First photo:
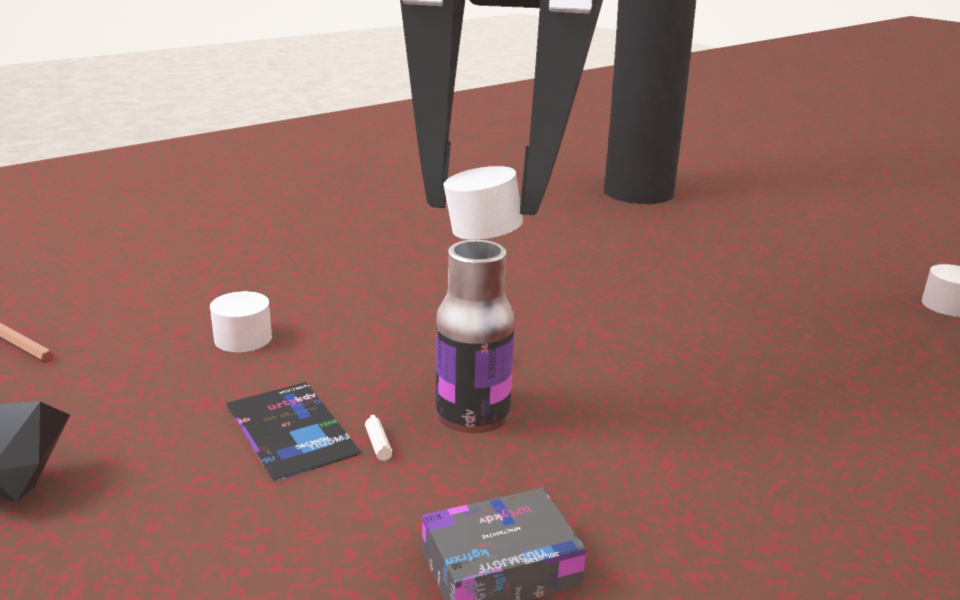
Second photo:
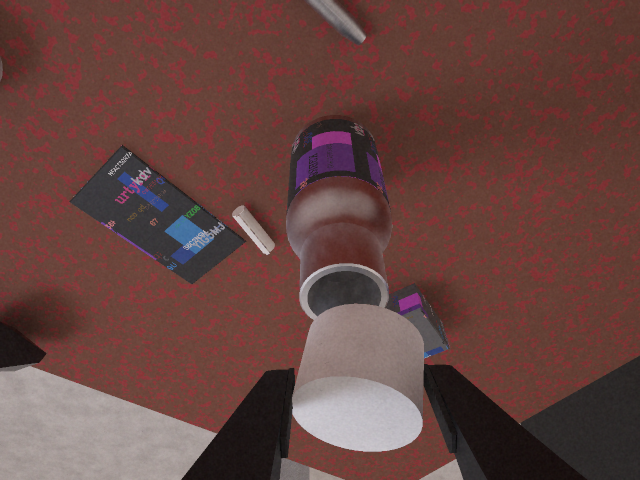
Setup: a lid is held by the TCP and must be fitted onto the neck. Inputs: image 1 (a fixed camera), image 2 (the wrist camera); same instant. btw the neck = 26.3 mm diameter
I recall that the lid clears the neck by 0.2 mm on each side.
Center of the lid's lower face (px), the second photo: (365,343)
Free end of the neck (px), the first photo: (477,250)
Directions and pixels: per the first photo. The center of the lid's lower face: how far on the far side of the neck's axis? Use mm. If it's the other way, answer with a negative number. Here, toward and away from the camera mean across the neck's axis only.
-4.6
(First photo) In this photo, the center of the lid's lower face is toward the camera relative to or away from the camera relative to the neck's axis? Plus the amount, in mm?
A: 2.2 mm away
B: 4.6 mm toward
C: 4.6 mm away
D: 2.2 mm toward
B
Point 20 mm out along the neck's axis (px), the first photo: (478,208)
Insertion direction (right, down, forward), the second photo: [-0.01, -0.62, 0.79]
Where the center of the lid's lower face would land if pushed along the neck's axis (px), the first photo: (487,254)
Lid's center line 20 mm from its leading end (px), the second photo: (356,408)
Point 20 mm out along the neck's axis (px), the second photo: (348,353)
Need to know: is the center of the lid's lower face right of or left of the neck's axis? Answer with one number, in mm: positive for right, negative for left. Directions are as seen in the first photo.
4.4
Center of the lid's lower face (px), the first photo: (488,226)
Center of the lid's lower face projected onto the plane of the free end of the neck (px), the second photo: (361,307)
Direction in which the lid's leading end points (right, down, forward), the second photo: [0.18, -0.62, 0.76]
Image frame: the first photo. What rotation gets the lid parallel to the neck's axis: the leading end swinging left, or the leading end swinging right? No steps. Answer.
Left
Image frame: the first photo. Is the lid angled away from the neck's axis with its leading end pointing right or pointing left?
Right
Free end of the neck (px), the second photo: (344,298)
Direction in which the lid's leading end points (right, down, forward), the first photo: [0.16, 0.89, 0.42]
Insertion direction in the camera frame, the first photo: [-0.03, 0.90, 0.44]
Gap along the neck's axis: 13.6 mm
